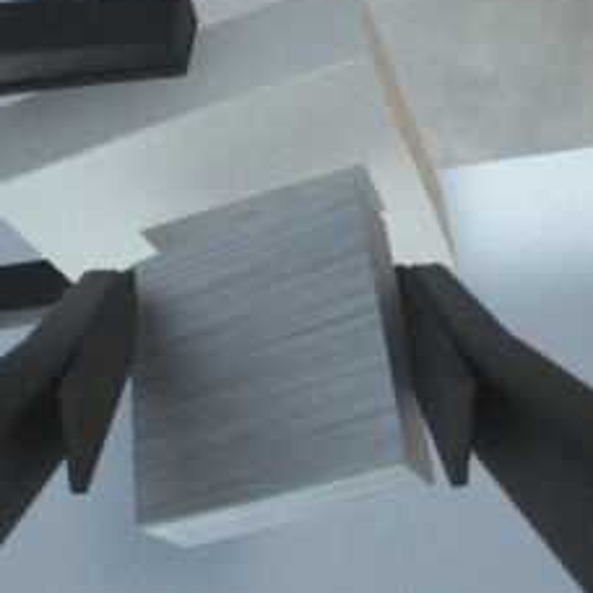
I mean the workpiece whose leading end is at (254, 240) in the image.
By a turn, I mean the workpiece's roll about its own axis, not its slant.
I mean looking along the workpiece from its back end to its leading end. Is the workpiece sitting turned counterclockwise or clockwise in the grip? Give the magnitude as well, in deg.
26.6° counterclockwise
